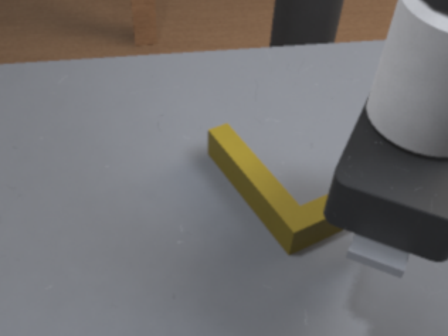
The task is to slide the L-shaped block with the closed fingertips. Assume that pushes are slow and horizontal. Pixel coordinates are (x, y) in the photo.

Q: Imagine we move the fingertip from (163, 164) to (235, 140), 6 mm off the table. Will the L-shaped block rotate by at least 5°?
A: Yes.
